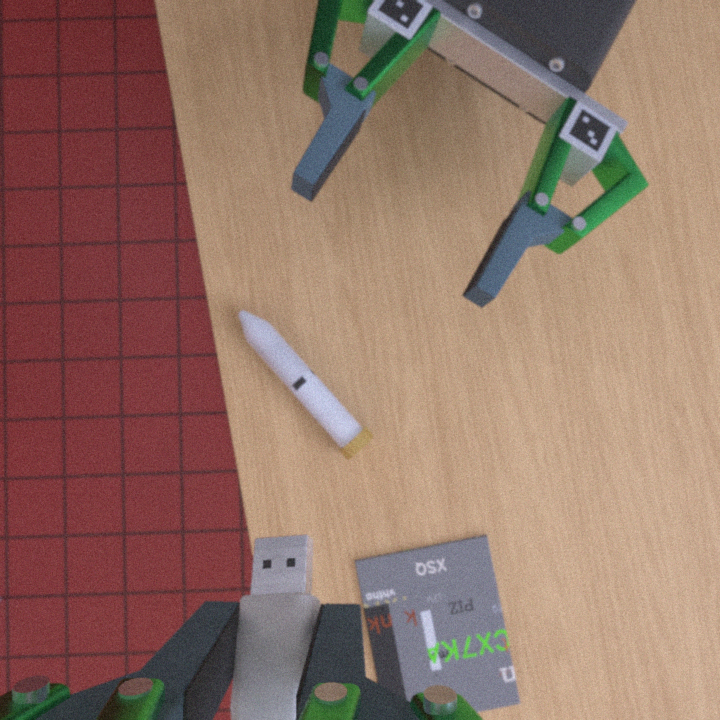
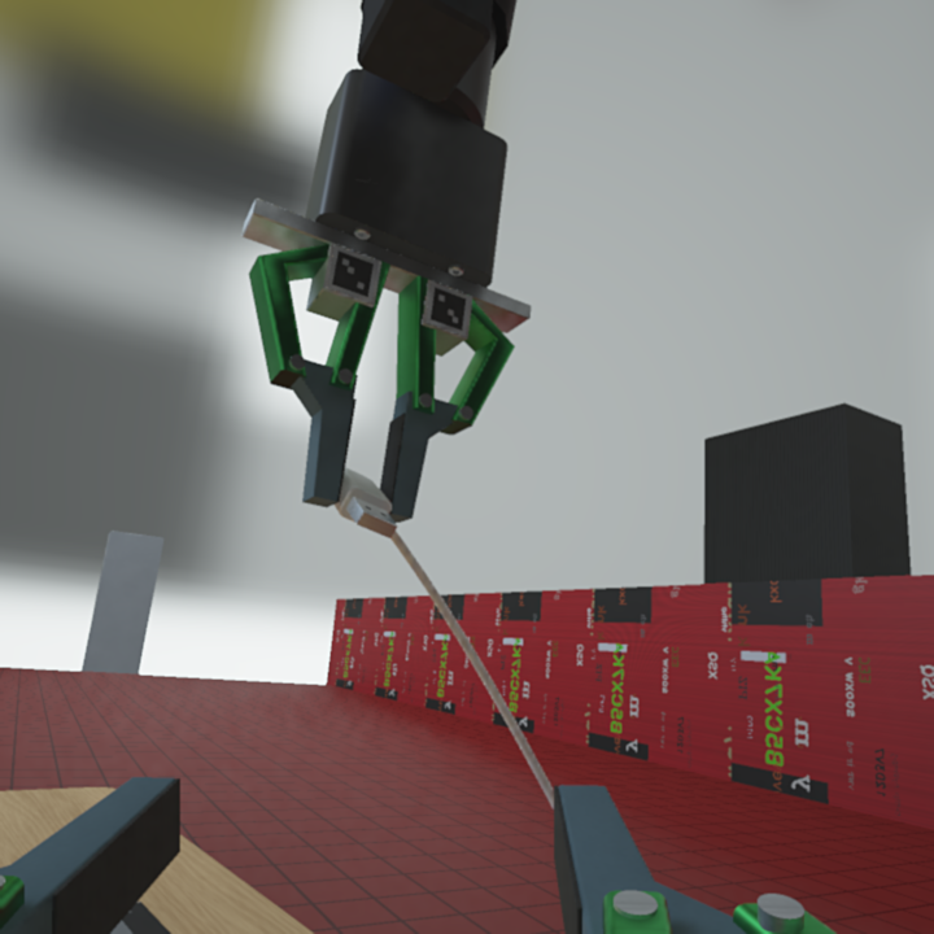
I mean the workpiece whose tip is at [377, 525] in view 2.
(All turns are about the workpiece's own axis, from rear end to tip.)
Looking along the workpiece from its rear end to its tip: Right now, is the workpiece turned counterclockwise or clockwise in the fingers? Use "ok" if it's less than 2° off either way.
Counterclockwise

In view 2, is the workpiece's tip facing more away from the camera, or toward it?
Toward
